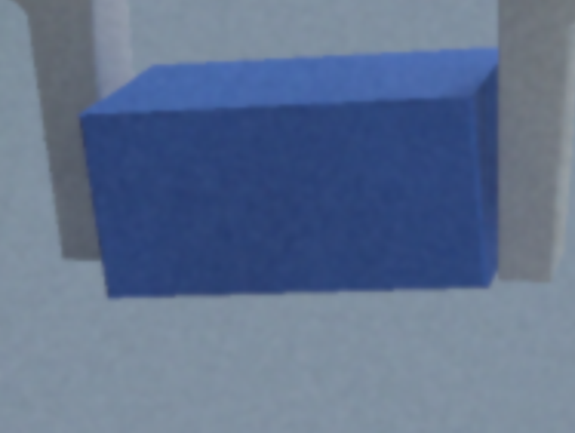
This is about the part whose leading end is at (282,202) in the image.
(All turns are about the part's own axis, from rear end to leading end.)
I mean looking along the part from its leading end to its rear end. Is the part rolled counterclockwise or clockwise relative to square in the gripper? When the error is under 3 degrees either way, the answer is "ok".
counterclockwise

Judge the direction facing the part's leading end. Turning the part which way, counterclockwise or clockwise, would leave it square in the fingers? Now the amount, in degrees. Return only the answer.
clockwise, 5 degrees

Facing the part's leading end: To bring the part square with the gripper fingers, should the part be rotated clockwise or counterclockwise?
clockwise

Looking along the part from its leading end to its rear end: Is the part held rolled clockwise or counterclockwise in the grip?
counterclockwise
